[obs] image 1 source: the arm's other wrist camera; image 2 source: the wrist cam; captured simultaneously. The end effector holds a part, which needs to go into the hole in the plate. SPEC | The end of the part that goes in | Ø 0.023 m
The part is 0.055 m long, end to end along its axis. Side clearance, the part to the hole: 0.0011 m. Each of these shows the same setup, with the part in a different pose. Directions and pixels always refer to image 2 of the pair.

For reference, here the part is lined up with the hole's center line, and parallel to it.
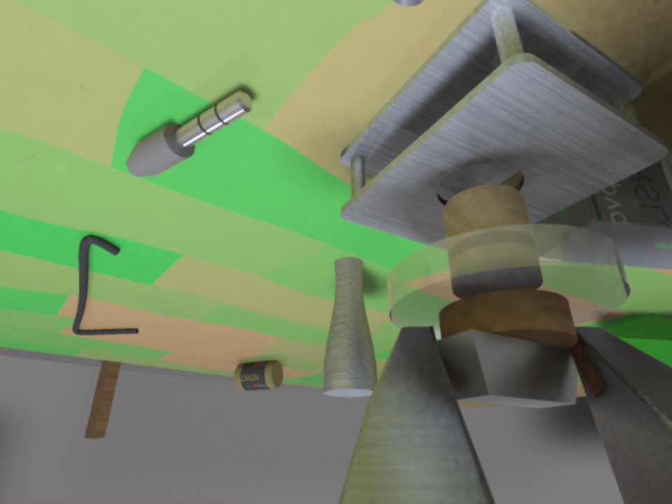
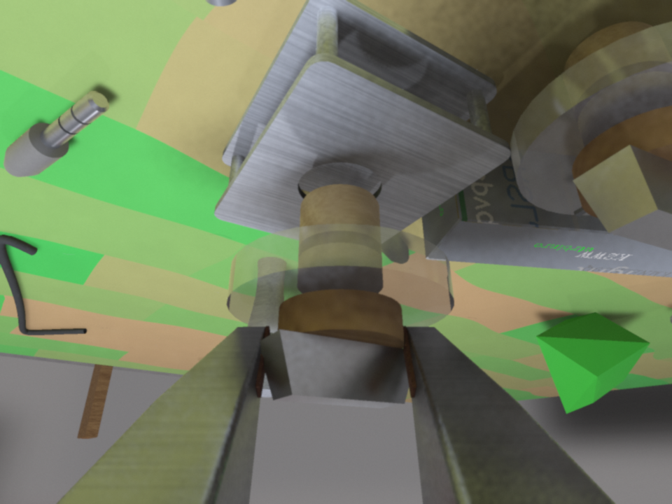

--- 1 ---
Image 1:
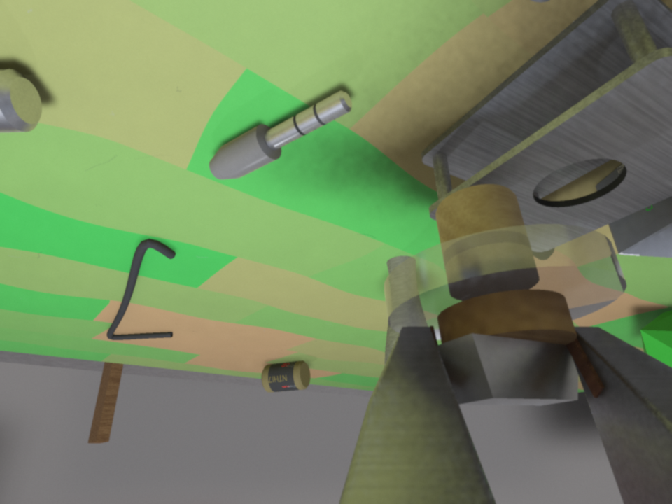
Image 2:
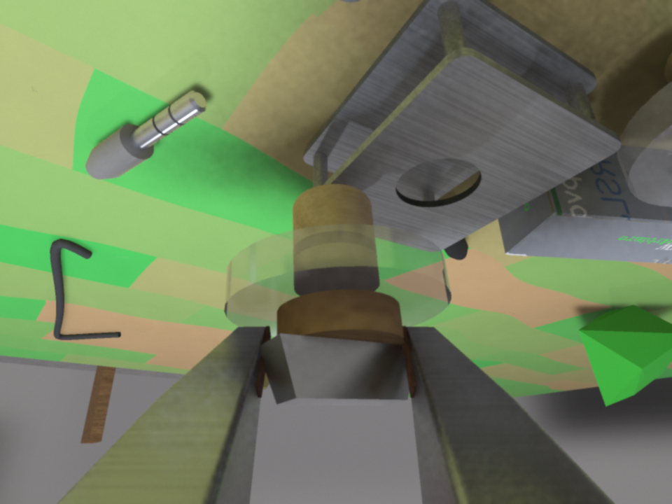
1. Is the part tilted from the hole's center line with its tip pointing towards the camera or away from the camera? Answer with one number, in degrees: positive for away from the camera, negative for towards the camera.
-0.5
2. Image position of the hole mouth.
[437, 185]
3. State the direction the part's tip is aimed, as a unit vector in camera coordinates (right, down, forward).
[-0.06, -0.90, 0.43]
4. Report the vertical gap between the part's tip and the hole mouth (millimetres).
6
